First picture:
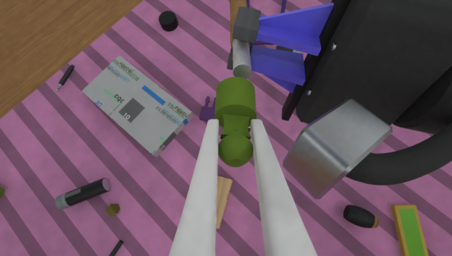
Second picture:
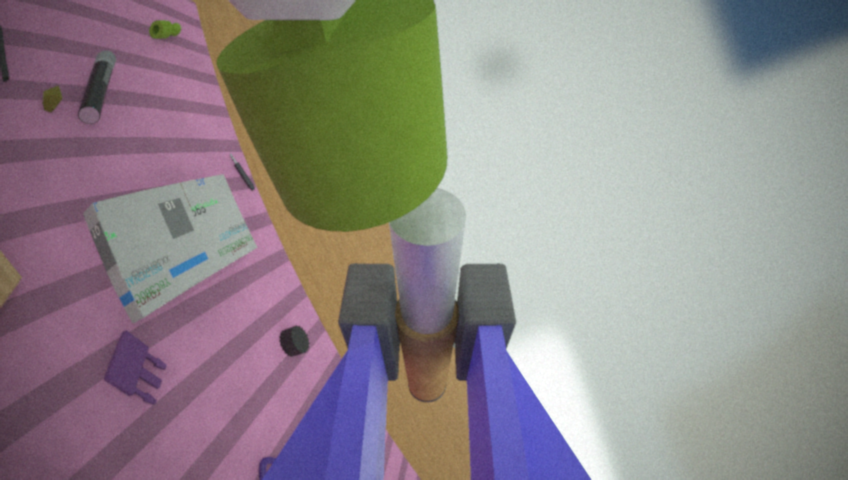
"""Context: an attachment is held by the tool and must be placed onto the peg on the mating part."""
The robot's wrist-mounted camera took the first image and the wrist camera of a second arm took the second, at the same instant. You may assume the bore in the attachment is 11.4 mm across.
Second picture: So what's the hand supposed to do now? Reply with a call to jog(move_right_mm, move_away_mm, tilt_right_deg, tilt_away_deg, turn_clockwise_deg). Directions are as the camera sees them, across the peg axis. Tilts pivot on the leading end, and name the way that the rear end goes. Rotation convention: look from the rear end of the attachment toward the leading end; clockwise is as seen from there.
jog(8.1, -3.6, 5, -1, 0)
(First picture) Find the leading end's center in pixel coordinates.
(235, 90)
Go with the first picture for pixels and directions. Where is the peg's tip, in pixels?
(242, 72)
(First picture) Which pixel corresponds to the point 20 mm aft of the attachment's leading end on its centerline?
(235, 118)
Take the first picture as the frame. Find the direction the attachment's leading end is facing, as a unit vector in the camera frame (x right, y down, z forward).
[0.03, -0.82, 0.57]
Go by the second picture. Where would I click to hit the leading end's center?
(361, 165)
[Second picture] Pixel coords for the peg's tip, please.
(427, 214)
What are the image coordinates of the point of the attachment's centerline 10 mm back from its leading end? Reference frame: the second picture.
(343, 99)
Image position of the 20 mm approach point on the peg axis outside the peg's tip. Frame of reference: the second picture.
(427, 80)
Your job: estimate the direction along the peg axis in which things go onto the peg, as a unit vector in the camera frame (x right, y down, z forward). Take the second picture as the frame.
[0.00, 0.62, 0.78]
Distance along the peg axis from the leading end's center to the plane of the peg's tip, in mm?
6.6 mm
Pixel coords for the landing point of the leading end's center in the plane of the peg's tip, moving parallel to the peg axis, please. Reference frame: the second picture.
(367, 200)
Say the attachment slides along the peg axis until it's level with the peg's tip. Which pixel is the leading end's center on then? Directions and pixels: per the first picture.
(235, 83)
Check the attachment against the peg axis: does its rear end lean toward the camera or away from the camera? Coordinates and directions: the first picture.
Away
